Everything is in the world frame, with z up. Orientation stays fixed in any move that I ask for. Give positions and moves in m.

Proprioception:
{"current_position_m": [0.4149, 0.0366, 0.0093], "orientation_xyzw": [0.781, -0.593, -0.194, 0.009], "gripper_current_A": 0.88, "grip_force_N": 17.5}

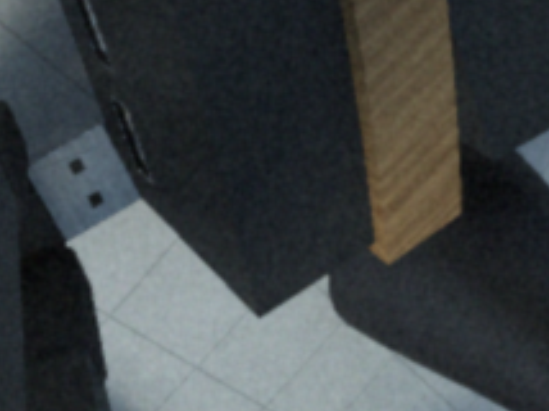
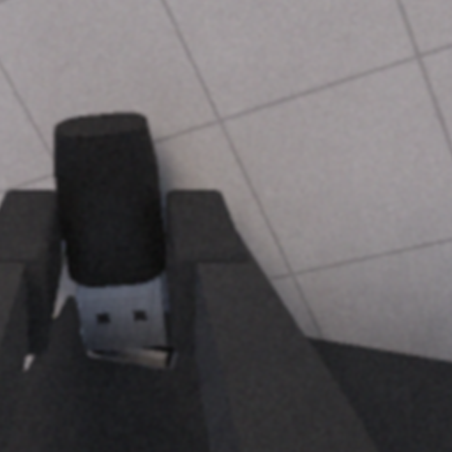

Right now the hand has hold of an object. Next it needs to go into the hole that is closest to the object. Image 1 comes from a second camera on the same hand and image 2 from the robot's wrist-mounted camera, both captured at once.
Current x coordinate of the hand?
0.4149 m
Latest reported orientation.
[0.781, -0.593, -0.194, 0.009]
